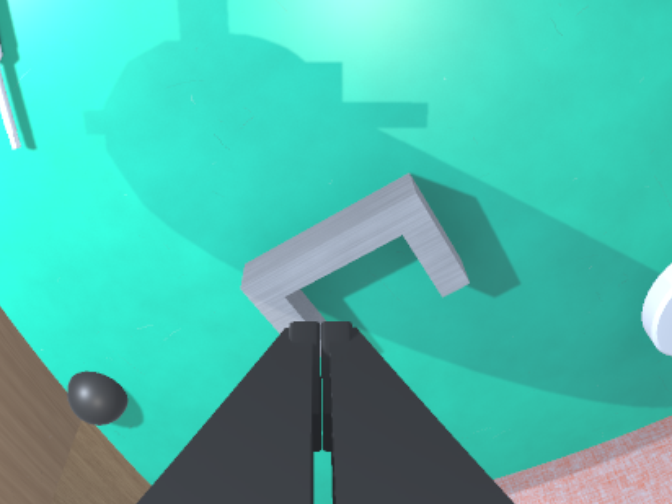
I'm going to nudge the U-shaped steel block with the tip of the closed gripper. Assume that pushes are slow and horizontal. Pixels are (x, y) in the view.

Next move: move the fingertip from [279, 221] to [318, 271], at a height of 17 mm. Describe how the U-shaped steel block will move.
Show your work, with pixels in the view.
In the view, it goes mostly down.
The center of mass is at [347, 263].
The push's line passes left of the center of mass.
Pushing down, left of the center of mass, turns it counterclockwise.
Answer: It slides, and turns counterclockwise by about 15° (seen from above).
